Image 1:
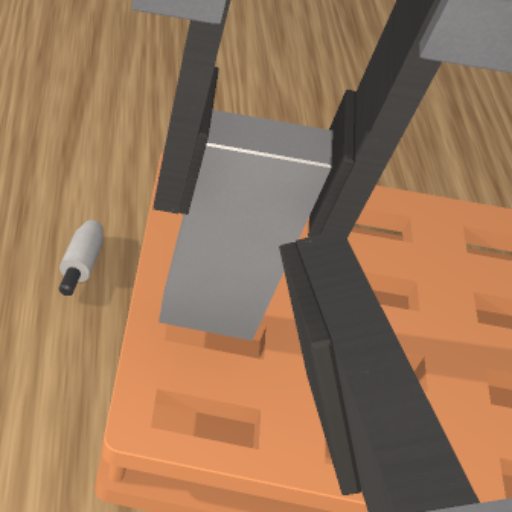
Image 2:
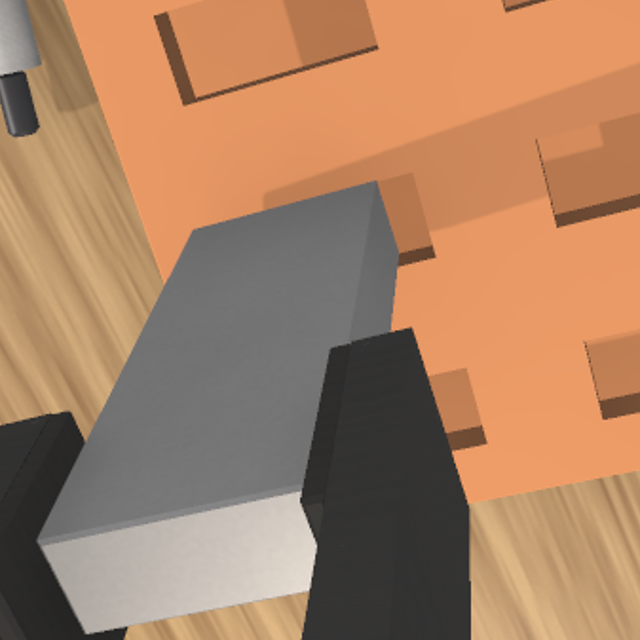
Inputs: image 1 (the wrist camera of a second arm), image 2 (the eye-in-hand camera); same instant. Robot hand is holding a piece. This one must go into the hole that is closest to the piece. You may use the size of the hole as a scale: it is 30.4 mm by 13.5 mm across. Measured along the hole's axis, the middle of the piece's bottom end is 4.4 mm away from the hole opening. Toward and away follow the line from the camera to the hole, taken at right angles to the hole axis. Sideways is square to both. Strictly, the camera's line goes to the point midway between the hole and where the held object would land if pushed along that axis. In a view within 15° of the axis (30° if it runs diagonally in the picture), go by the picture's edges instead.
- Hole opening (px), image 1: (215, 332)
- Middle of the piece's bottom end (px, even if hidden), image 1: (207, 316)
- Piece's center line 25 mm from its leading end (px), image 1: (223, 269)
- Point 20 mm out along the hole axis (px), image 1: (229, 290)
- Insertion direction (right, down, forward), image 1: [-0.06, 0.64, 0.76]
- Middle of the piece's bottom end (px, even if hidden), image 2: (295, 240)
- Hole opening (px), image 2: (328, 240)
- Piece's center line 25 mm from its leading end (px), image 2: (273, 314)
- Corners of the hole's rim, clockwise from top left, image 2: (221, 222), (412, 172), (436, 257), (248, 303)
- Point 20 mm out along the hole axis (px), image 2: (307, 279)
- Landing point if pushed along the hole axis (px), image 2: (300, 232)
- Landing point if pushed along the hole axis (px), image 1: (204, 325)
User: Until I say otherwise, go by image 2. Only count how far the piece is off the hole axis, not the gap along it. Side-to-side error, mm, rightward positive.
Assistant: -4.2 mm
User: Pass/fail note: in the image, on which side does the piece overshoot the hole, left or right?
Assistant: Left
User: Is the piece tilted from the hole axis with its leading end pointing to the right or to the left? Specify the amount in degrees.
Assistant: 6° left
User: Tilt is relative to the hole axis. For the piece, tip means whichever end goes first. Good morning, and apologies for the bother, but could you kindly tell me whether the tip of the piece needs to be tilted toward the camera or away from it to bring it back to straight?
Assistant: Away
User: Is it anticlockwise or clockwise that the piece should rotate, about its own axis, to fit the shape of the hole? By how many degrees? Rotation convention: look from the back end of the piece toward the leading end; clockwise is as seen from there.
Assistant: 0°
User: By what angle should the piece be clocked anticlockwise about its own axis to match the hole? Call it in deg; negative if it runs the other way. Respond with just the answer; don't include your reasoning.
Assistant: 0
